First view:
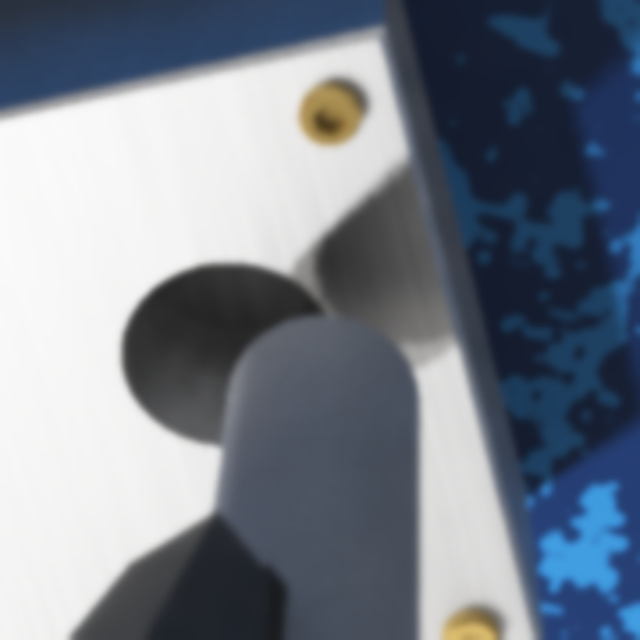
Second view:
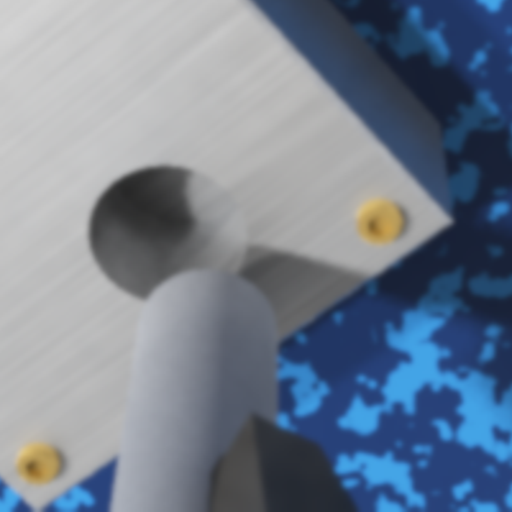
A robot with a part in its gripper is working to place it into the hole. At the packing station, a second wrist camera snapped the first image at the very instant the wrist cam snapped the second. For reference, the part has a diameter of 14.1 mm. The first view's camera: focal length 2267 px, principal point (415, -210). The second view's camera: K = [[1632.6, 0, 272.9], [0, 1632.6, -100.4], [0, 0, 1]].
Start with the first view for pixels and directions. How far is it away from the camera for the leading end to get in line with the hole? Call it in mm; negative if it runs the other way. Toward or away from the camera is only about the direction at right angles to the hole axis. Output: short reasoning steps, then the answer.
The first view: leading end at (324, 401), hole at (228, 355)
The second view: leading end at (207, 331), hole at (167, 236)
Let g be the gap along the axis, d the offset away from the first view's camera, and s the offset to the right in the first view
s ≈ 7.4 mm
In the first view it looks 2.9 mm out along the axis: 0.55 g + 0.83 d - 0.03 s = 2.9
In the second view it looks 5.7 mm across the axis (right is positive): -0.82 d + 0.57 s = 5.7
Solving: g = 8.4 mm, d = -1.8 mm
=> 1.8
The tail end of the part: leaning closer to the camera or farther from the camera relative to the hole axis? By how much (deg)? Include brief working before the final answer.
If it were straight, the part would be seen about 35° from end-on
It's seen about 32° from end-on
Its tail end leans 35 - 32 = 3° closer to the camera, so its leading end points farther from the camera
=> Closer, 3°
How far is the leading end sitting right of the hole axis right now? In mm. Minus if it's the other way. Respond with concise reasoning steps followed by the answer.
Leading end at (324, 401), hole at (228, 355)
Gap along the axis ≈ 8.4 mm
Pushed straight in, it lands at (325, 337)
Its miss has a component of 95.8 px right
Scale that way ≈ 13.01 px/mm
Offset = 95.8 / 13.01 = 7.4 mm
=> 7.4
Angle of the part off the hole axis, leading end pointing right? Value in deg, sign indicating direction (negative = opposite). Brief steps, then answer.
Leading end at (324, 401)
20 mm back along its center line: (313, 568)
If it were straight, that would be at (324, 582)
The difference has a component of 11.8 px left
At about 15.38 px/mm, that's 11.8 / 15.38 = 0.8 mm
Its tail end leans asin(0.8 / 20) = 2° that way, so its leading end points right
=> 2
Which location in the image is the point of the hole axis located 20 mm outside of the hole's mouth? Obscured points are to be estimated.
(216, 521)
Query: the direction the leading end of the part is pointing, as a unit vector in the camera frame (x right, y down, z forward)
[0.00, -0.28, 0.96]
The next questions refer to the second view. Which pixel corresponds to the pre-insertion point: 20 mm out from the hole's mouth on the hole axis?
(147, 348)
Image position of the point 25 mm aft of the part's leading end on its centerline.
(196, 485)
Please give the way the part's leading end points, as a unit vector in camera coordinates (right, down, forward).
[0.00, -0.28, 0.96]
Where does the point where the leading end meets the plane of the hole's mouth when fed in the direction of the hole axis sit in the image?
(213, 285)
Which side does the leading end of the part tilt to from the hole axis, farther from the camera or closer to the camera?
Farther
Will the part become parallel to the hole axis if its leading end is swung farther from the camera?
No
